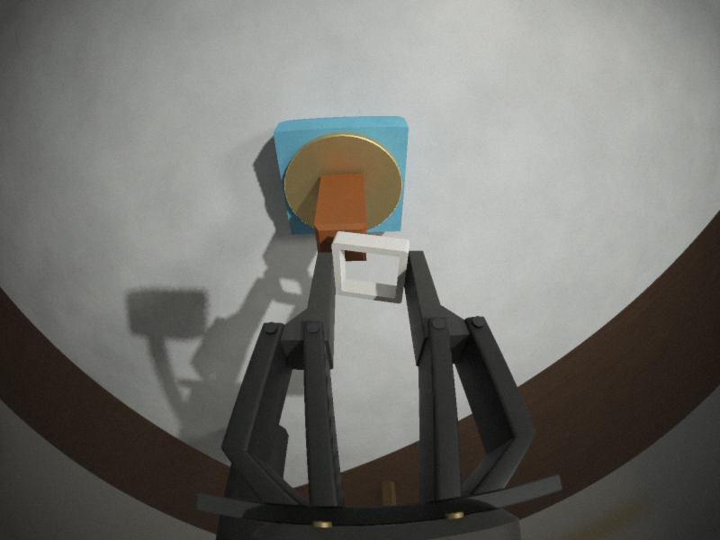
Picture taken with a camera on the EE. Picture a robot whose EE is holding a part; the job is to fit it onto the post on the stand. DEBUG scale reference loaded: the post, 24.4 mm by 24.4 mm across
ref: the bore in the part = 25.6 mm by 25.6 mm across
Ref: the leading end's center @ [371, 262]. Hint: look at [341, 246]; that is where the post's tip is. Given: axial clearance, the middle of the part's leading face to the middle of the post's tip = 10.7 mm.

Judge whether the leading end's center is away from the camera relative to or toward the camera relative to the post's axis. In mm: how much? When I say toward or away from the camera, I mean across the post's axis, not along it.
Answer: away, 1.1 mm
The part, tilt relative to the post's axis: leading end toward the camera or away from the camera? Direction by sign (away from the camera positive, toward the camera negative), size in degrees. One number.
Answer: +3
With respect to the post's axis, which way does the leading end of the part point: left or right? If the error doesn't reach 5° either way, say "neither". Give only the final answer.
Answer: right
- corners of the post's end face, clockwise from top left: [318, 230], [362, 229], [362, 260], [322, 262]
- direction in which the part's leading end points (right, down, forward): [0.19, -0.68, 0.71]
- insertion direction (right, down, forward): [-0.03, -0.72, 0.69]
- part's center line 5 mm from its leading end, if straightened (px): [372, 270]
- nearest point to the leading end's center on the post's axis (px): [341, 261]
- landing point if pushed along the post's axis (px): [370, 247]
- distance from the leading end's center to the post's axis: 14.2 mm
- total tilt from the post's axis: 13°
